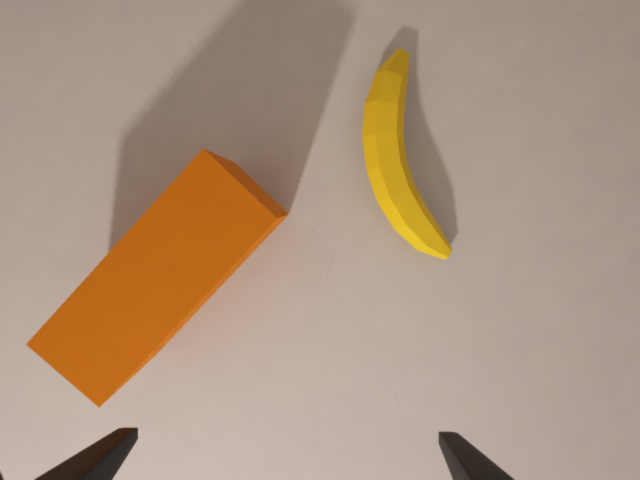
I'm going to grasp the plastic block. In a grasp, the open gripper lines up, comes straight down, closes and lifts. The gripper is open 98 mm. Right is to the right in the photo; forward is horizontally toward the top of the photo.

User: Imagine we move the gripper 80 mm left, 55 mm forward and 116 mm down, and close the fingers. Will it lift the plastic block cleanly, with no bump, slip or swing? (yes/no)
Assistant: no

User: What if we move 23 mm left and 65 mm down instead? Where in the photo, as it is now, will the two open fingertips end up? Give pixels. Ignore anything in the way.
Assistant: (154, 353) and (352, 356)

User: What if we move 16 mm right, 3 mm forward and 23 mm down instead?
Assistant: (208, 391) and (463, 394)

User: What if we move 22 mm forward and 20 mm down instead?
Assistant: (160, 344) and (424, 348)
